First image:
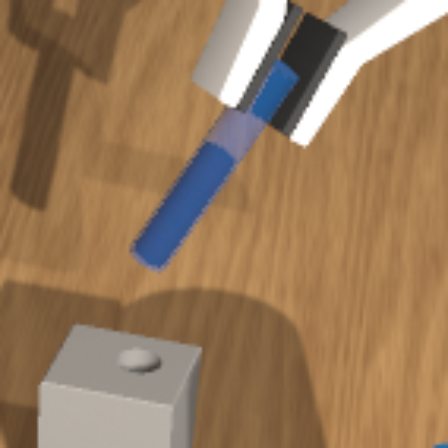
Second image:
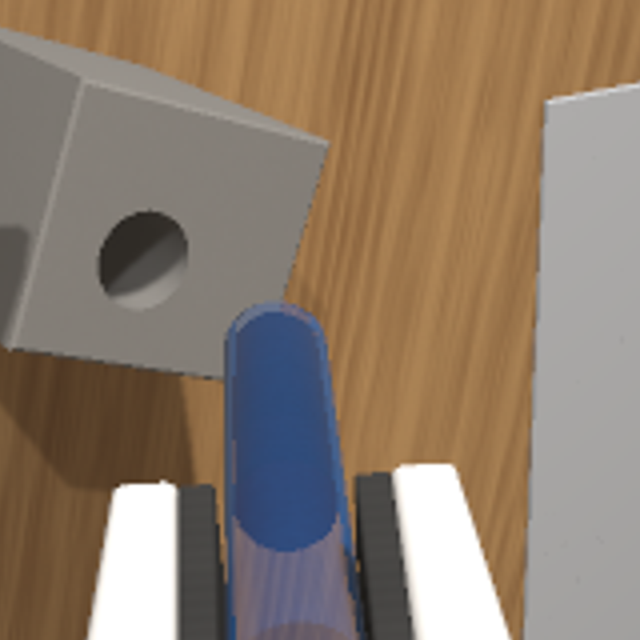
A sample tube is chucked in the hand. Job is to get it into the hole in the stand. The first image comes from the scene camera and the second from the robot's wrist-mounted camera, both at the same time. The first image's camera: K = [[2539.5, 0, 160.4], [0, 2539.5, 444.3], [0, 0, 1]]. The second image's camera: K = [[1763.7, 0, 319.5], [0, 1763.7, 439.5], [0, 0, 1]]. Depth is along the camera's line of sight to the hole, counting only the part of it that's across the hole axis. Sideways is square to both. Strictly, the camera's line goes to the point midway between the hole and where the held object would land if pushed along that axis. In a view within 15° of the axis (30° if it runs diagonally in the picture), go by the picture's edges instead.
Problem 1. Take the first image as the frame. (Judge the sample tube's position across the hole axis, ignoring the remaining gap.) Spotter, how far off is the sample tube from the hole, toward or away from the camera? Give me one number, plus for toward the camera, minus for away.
-0.6 mm
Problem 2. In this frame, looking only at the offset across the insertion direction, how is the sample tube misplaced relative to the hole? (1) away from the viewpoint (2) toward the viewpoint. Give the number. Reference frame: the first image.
1
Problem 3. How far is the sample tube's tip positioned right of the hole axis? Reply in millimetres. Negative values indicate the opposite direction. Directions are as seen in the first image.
-0.2
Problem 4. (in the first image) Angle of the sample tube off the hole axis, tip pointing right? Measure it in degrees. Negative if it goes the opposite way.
-29
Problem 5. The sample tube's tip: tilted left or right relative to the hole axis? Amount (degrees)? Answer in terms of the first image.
29° left
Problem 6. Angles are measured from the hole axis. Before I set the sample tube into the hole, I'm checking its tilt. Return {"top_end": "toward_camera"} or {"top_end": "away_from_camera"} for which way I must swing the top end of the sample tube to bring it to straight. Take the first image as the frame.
{"top_end": "toward_camera"}
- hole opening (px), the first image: (138, 361)
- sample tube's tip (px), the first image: (145, 260)
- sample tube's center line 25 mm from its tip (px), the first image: (210, 166)
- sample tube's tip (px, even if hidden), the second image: (275, 344)
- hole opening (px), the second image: (143, 260)
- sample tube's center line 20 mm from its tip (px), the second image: (282, 450)
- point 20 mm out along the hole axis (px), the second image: (247, 321)
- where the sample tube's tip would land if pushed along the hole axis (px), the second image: (144, 266)
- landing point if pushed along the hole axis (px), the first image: (138, 359)
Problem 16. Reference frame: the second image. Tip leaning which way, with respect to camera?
Away from the camera.
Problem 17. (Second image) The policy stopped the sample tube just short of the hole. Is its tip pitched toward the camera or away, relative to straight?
Its tip is pitched away from the camera.
